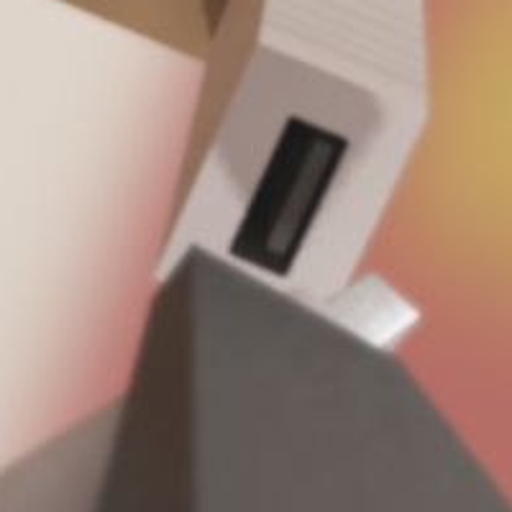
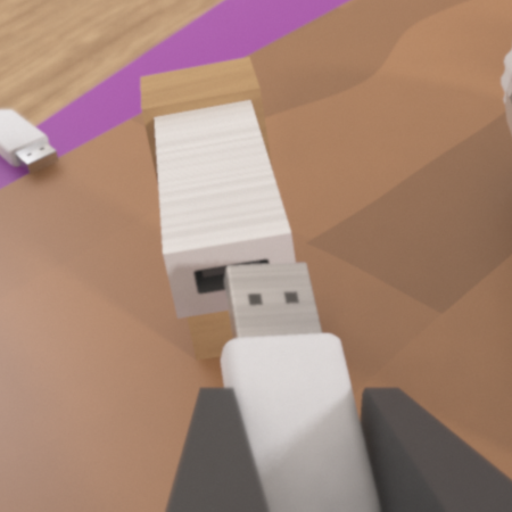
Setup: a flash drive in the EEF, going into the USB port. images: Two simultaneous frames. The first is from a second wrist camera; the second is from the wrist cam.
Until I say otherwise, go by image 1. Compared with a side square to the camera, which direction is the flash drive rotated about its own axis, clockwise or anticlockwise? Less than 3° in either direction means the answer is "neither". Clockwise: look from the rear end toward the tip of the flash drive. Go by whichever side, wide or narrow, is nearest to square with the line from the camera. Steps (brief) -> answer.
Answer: Across its tip, its midline runs from (324, 328) to (372, 375)
Square to the camera, that would run from (329, 324) to (367, 379)
So it's rolled about 12° anticlockwise
So: Anticlockwise
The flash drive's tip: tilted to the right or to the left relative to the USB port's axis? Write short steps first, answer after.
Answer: Tip at (348, 351)
10 mm back along its center line: (288, 396)
If it were straight, that would be at (345, 431)
The difference has a component of 59.3 px to the left
At about 15.44 px/mm, that's 59.3 / 15.44 = 3.8 mm
Its rear end leans asin(3.8 / 10) = 22° that way, so its tip points to the right
So: Right
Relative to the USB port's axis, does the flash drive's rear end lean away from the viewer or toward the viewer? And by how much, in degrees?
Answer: 10° toward
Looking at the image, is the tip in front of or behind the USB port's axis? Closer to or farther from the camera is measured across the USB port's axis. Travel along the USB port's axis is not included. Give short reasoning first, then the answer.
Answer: Image 1: tip at (348, 351), USB port at (287, 197)
Image 2: tip at (264, 270), USB port at (232, 276)
Let g be the gap along the axis, d the offset away from image 1's camera, and s the offset to the right in image 1
s ≈ 5.1 mm
In image 1 it looks 9.9 mm out along the axis: 0.44 g + 0.9 d - 0.04 s = 9.9
In image 2 it looks -0.1 mm out along the axis: 0.61 g - 0.26 d - 0.75 s = -0.1
Solving: g = 9.0 mm, d = 6.8 mm
So: Behind
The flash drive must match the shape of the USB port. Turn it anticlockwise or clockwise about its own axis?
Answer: Anticlockwise
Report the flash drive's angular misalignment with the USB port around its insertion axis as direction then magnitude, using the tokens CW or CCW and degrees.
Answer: CW 11
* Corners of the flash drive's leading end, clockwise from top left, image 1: (372, 268), (421, 315), (324, 433), (278, 387)
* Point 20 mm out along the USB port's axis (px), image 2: (248, 364)
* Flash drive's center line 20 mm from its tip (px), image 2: (289, 403)
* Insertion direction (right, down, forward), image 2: [0.00, -0.41, 0.91]
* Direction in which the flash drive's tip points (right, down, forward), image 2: [-0.06, -0.74, 0.66]
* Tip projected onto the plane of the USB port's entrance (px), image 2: (256, 236)
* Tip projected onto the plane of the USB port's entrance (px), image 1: (350, 289)
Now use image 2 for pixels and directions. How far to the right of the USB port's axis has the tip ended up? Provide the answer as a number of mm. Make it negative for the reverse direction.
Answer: 5.0
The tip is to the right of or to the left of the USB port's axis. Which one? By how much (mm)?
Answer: 5.0 mm right
